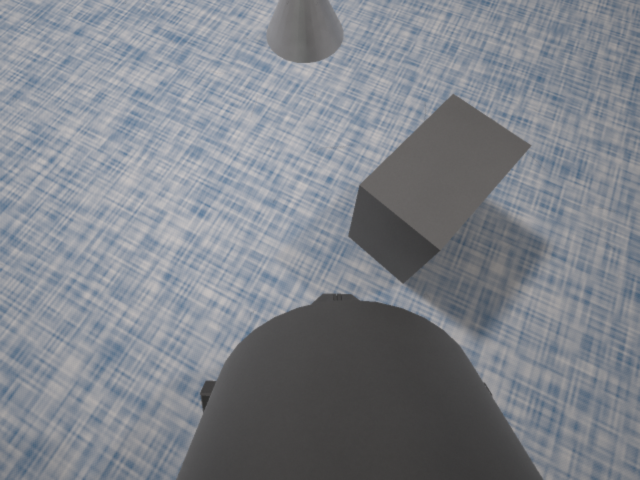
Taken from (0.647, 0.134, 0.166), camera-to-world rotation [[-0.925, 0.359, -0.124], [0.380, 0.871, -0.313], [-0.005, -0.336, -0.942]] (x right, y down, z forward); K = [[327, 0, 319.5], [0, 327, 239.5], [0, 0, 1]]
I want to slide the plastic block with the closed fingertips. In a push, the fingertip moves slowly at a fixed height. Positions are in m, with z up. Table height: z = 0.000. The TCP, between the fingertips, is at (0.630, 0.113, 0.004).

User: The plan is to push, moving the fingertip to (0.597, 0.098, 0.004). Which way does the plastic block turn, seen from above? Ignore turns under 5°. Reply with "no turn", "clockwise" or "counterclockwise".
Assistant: no turn

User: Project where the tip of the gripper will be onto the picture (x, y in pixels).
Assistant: (384, 249)

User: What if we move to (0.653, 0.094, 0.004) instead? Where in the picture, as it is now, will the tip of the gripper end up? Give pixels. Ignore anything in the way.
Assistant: (279, 282)

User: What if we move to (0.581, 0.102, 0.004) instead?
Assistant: (415, 244)

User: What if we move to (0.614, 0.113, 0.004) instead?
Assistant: (365, 288)

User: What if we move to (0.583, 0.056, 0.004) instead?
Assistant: (373, 173)
